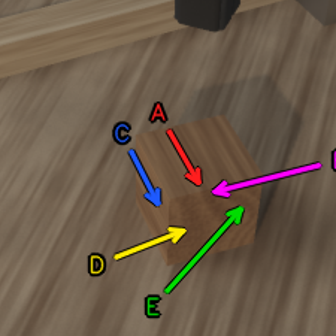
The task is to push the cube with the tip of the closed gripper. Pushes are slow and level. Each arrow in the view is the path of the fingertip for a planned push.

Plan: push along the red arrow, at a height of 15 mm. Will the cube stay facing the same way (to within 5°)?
No.
